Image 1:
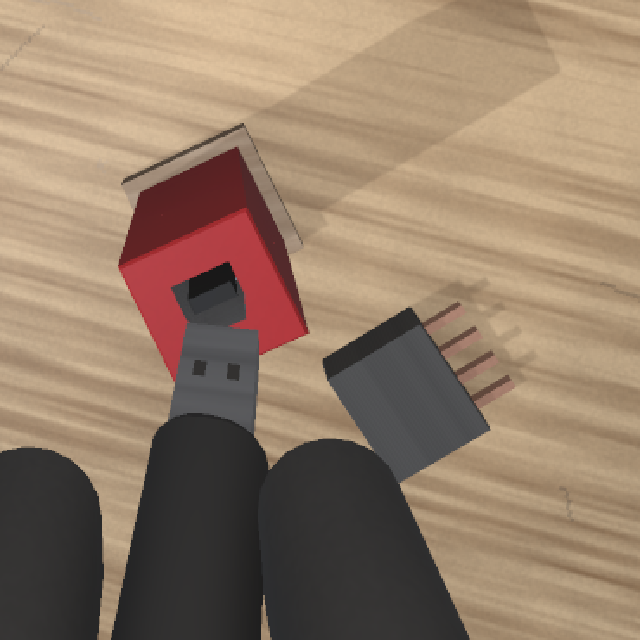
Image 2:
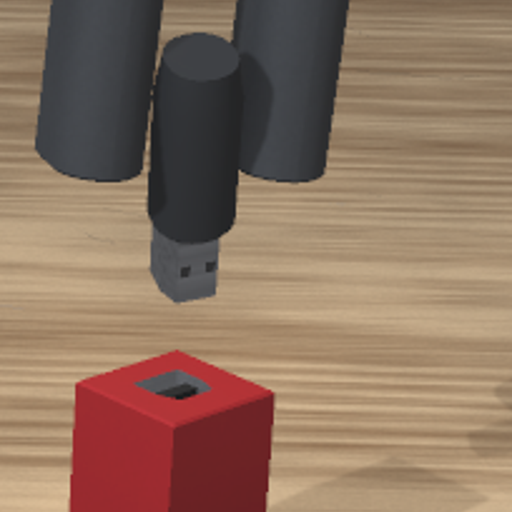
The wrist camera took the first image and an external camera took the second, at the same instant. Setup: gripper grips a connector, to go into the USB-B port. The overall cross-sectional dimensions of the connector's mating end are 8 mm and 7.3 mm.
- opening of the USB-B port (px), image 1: (212, 301)
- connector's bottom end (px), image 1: (224, 349)
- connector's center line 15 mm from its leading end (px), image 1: (206, 486)
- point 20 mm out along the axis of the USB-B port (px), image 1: (213, 395)
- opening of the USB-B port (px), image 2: (175, 385)
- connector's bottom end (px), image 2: (186, 283)
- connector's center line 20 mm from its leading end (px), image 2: (193, 170)
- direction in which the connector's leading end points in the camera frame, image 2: [0.01, 0.77, 0.64]
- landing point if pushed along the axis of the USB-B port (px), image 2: (180, 380)
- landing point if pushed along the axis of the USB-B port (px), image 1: (221, 289)
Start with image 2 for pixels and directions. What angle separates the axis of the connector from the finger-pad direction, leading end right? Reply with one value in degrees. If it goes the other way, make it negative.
12
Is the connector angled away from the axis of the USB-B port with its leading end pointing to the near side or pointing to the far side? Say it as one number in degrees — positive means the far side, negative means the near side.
21
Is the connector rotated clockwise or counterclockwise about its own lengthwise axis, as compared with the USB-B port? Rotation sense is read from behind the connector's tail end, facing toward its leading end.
clockwise
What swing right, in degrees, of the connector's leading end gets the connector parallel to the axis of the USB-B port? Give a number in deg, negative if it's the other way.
0
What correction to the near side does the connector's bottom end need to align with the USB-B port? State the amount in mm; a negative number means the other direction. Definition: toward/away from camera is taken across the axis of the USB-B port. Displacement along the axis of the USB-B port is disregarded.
1.9
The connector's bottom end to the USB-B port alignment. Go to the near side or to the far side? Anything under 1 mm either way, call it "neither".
near side
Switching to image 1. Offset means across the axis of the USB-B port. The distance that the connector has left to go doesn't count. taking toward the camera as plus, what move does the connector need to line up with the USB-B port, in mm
-1.6 mm
